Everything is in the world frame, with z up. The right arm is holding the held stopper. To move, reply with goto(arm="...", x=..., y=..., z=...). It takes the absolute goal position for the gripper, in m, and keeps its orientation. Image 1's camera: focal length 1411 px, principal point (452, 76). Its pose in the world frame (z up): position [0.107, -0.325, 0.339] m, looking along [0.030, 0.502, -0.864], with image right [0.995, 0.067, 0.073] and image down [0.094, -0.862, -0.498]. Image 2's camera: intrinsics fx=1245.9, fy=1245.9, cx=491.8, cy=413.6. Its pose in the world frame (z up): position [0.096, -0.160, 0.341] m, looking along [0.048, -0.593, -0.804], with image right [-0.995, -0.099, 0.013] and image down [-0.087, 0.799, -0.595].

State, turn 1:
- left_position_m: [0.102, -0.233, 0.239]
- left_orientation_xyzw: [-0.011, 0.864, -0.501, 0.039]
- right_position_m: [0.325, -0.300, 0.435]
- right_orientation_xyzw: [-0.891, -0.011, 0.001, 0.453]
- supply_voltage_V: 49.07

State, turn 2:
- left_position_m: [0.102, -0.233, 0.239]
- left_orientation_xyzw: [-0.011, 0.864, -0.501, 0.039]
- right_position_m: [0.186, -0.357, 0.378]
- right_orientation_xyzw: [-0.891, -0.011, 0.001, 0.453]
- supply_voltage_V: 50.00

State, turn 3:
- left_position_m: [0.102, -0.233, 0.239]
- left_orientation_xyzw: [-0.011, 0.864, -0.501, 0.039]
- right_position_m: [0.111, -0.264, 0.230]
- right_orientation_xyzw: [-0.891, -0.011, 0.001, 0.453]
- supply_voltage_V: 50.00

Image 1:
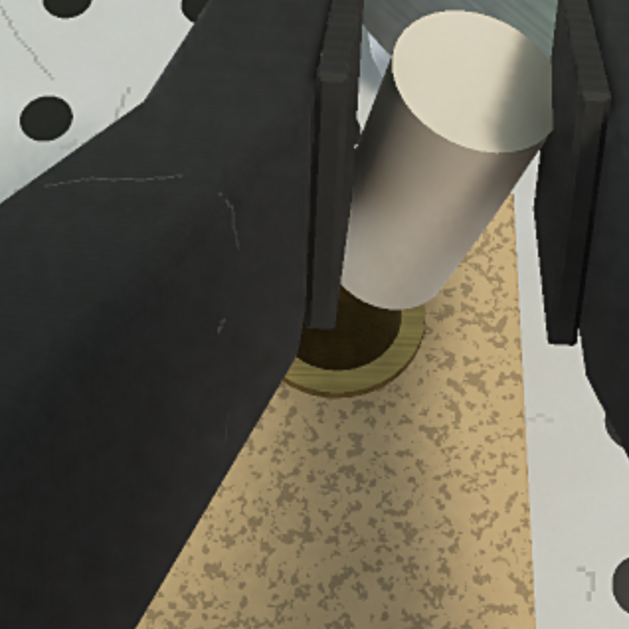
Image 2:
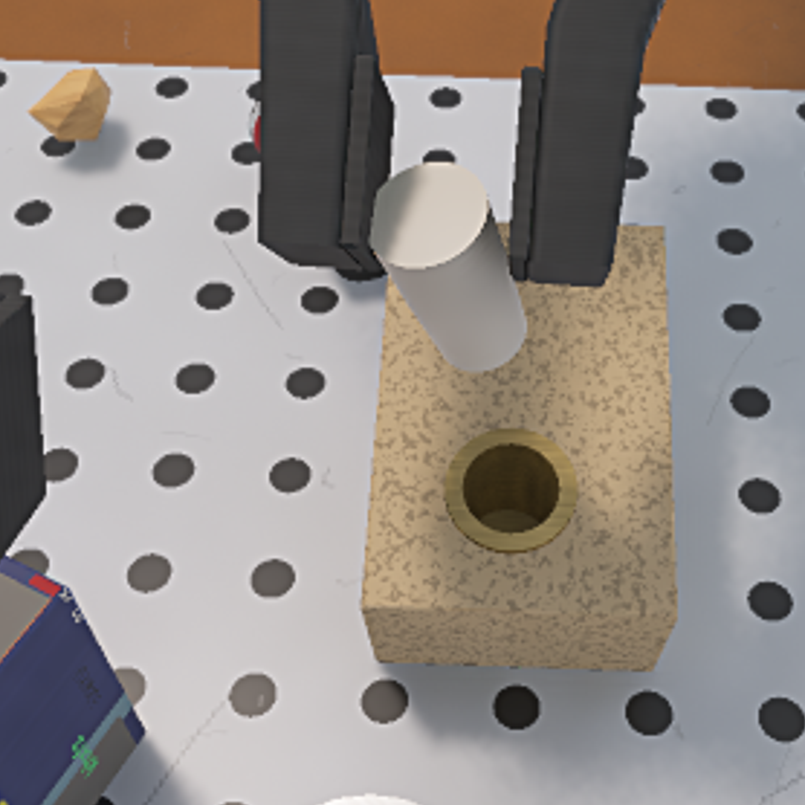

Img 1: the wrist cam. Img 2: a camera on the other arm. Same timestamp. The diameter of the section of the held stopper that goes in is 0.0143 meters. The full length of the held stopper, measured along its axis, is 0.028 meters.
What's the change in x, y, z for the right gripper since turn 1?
[-0.214, 0.036, -0.205]

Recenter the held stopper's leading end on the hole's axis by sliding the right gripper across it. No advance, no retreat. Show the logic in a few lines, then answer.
Now at [0.111, -0.264, 0.230]
Move by [-0.006, 0.010, -0.002]
x: 0.111 - 0.006 = 0.105
y: -0.264 + 0.010 = -0.254
z: 0.230 - 0.002 = 0.228
Answer: goto(arm="right", x=0.105, y=-0.254, z=0.228)

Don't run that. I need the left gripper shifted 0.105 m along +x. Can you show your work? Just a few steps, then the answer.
Now at [0.102, -0.233, 0.239]
Move by [0.105, 0.000, 0.000]
x: 0.102 + 0.105 = 0.207
y: -0.233 + 0.000 = -0.233
z: 0.239 + 0.000 = 0.239
Answer: goto(arm="left", x=0.207, y=-0.233, z=0.239)
